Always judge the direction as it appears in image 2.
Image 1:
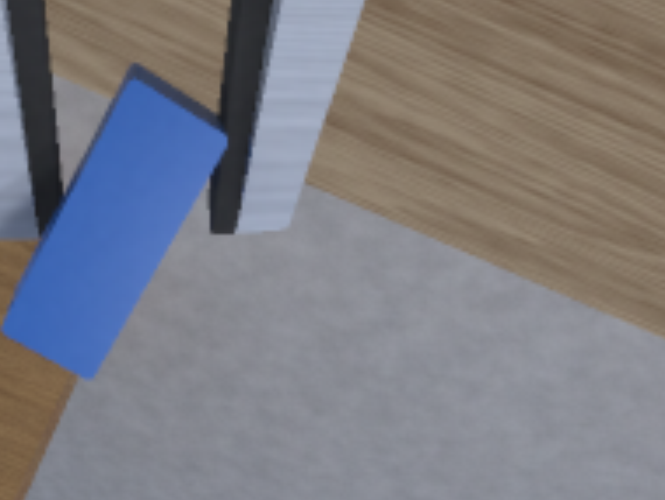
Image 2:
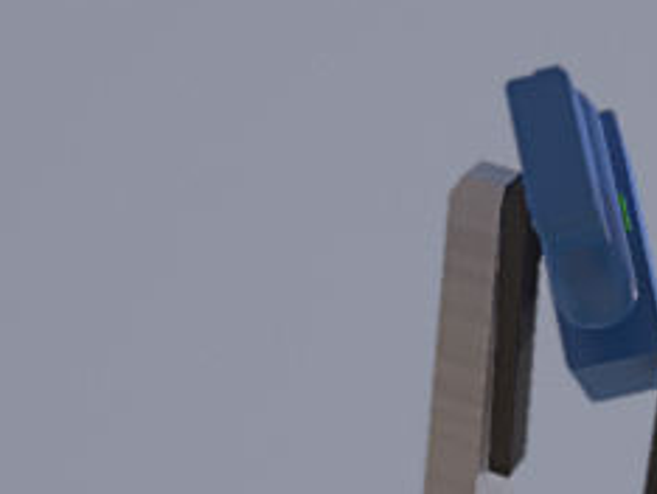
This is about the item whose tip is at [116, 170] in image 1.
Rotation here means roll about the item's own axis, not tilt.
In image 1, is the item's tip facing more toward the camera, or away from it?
Away

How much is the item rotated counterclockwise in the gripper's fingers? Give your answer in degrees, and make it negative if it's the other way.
+31.1
